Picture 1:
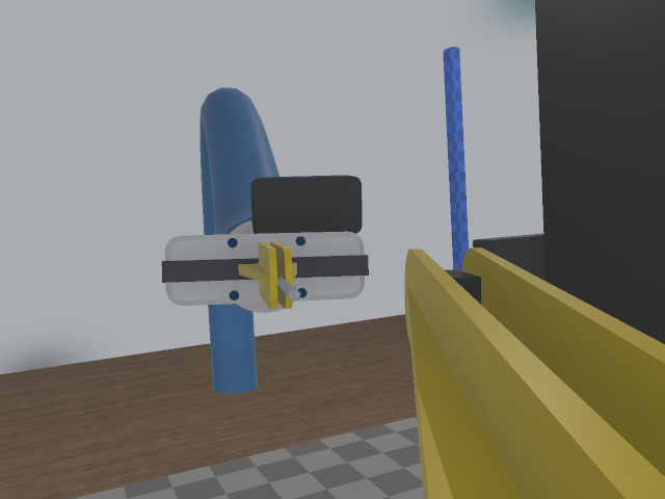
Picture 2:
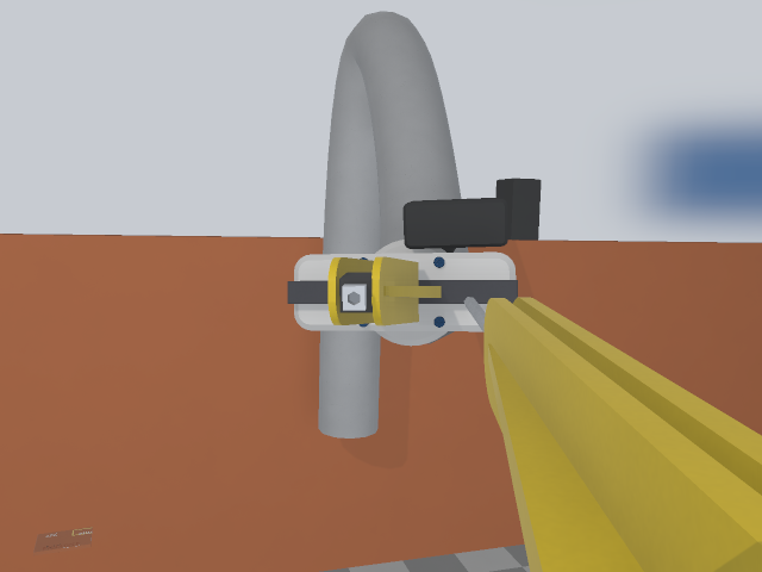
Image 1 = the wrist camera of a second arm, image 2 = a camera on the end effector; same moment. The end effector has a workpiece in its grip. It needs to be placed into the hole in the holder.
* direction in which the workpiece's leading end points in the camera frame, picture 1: [0.15, 0.00, -0.99]
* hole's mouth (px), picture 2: (353, 298)
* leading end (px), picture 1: (294, 295)
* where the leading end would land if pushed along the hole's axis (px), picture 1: (294, 296)

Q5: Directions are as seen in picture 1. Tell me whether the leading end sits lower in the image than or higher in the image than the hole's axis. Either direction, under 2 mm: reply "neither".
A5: neither
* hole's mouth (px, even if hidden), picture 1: (428, 289)

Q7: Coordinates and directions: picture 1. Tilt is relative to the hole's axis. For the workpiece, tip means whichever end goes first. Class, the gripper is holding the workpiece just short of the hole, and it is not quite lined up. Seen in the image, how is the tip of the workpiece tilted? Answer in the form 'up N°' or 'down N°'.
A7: up 2°

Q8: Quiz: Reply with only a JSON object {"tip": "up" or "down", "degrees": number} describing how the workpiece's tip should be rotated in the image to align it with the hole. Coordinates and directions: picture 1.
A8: {"tip": "down", "degrees": 2}
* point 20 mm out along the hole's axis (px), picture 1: (409, 281)
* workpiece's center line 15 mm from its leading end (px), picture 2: (477, 313)
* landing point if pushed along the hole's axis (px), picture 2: (468, 300)
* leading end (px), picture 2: (469, 302)
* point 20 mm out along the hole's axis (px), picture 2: (344, 310)

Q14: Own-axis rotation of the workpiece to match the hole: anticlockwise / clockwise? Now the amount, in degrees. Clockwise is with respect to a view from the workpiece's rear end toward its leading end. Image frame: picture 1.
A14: clockwise, 21 degrees

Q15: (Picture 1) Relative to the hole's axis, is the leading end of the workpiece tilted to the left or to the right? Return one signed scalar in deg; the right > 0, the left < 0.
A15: 4

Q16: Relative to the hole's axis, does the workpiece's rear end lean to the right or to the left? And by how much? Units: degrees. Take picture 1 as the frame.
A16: left, 4 degrees
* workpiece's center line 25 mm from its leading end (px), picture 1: (286, 287)
